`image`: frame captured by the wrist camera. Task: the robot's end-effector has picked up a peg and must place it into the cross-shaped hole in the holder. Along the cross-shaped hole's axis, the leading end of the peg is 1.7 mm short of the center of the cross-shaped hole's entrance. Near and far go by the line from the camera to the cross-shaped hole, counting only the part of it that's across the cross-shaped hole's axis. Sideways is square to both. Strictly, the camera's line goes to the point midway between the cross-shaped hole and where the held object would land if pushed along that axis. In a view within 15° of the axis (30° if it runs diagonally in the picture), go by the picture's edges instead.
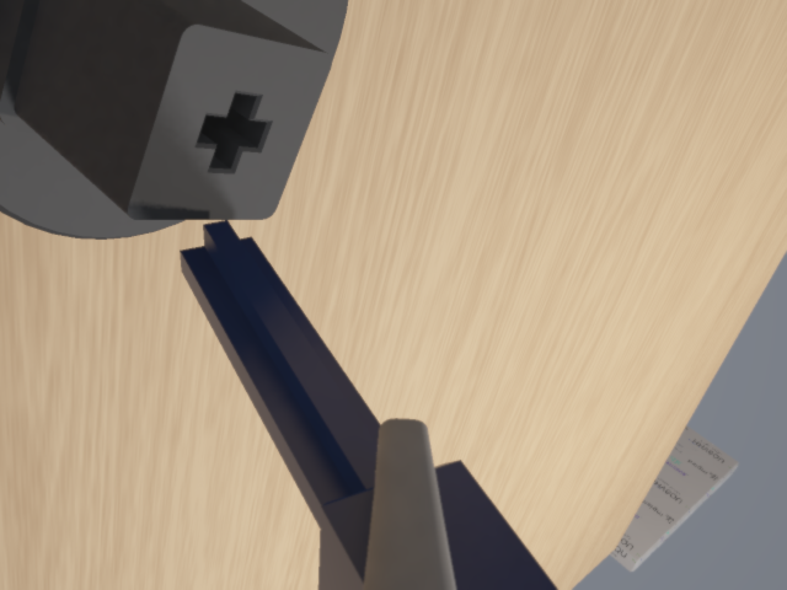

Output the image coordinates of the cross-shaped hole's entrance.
(235, 133)
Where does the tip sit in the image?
(216, 252)
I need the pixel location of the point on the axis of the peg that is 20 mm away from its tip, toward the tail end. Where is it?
(268, 338)
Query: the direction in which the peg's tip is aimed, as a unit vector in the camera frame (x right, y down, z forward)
[-0.45, -0.54, 0.71]
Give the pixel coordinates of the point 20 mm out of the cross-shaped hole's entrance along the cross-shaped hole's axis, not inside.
(341, 212)
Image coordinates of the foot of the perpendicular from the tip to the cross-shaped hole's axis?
(243, 139)
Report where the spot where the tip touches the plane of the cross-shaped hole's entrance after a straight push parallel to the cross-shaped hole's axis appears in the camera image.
(208, 246)
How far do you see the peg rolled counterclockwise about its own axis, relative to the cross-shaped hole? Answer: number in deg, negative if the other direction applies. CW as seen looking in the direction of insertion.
22
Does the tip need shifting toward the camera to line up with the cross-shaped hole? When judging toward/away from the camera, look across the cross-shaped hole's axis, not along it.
Yes
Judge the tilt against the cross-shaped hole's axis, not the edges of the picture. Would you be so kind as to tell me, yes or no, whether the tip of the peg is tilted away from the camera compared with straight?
Yes
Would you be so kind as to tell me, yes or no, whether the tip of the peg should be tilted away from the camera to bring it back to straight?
No
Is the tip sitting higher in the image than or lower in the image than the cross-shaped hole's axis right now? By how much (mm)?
Lower, 13.5 mm
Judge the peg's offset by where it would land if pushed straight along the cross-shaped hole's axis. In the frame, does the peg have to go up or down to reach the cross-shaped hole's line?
It has to go up in the frame.
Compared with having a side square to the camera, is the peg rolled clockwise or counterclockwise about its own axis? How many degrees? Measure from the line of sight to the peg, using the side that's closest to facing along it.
Clockwise, 23°
